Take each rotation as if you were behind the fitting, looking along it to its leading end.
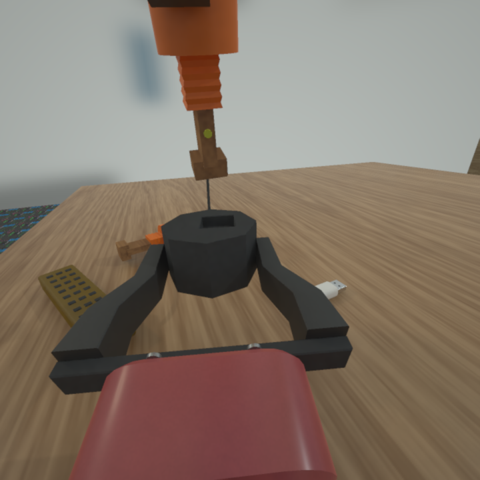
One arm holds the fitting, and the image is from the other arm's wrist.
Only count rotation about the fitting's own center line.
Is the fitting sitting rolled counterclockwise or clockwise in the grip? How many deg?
Counterclockwise, 11°
